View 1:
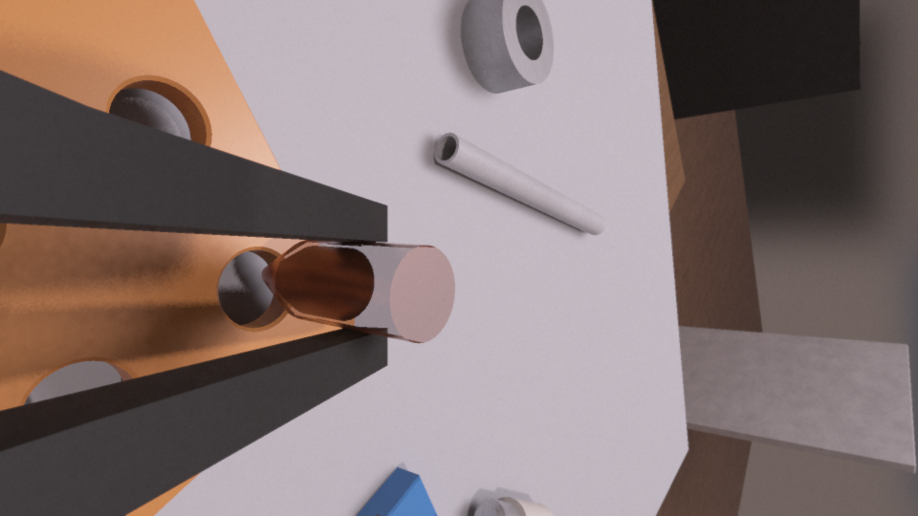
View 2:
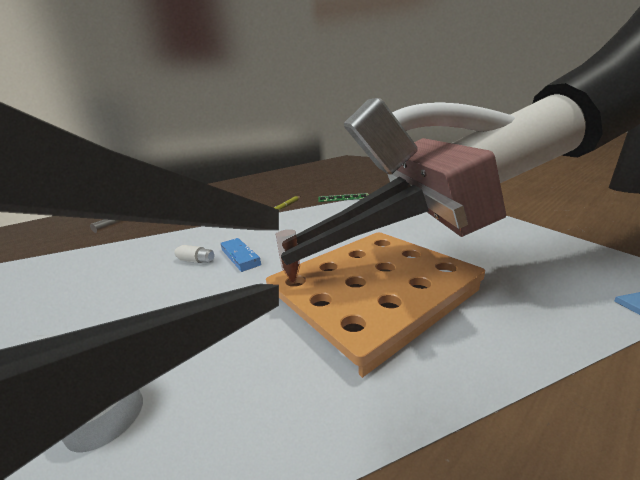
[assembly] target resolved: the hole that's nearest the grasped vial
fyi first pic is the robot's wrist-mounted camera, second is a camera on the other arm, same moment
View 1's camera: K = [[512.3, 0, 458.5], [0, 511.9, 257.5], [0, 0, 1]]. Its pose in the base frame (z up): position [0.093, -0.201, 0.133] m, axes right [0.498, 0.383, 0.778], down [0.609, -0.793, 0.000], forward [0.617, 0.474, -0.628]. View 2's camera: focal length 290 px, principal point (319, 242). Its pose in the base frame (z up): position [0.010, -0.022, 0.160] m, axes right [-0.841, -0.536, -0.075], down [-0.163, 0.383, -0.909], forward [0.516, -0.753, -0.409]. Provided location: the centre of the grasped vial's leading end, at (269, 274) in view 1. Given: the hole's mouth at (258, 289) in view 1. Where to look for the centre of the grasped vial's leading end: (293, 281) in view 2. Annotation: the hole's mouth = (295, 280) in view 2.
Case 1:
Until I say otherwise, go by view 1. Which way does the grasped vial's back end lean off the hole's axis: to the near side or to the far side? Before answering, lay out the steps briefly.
Tip at (269, 274)
30 mm back along its center line: (374, 287)
If it were straight, that would be at (371, 278)
The difference has a component of 4.3 px to the far side
At about 4.65 px/mm, that's 4.3 / 4.65 = 0.9 mm
Its back end leans asin(0.9 / 30) = 2° that way, so its tip points to the near side
Answer: Far side
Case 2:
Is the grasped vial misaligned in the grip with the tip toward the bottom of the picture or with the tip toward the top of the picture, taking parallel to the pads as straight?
Up
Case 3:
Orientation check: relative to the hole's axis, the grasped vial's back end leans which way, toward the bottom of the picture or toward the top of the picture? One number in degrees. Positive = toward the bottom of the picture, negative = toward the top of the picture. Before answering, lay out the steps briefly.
Tip at (269, 274)
30 mm back along its center line: (374, 287)
If it were straight, that would be at (371, 278)
The difference has a component of 9.3 px toward the bottom of the picture
At about 6.15 px/mm, that's 9.3 / 6.15 = 1.5 mm
Its back end leans asin(1.5 / 30) = 3° that way, so its tip points toward the top of the picture
Answer: 3
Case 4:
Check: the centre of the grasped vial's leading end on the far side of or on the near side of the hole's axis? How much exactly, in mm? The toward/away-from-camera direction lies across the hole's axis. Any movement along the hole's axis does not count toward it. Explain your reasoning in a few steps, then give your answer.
View 1: tip at (269, 274), hole at (258, 289)
View 2: tip at (293, 281), hole at (295, 280)
Let g be the gap along the axis, d the offset away from view 1's camera, and s the offset downward in view 1
s ≈ -3.0 mm
In view 1 it looks 1.7 mm out along the axis: 0.5 g + 0.87 d + 0.02 s = 1.7
In view 2 it looks -0.5 mm out along the axis: 0.86 g + 0.07 d + 0.51 s = -0.5
Solving: g = 1.1 mm, d = 1.4 mm
Answer: Far side, 1.4 mm
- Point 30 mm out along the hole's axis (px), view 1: (358, 296)
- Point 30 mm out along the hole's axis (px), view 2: (291, 246)
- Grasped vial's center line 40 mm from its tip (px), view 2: (285, 234)
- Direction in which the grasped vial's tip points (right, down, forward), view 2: [0.11, 0.93, 0.36]
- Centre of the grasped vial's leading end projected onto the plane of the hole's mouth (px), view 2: (293, 282)
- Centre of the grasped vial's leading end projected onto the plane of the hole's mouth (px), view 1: (266, 274)
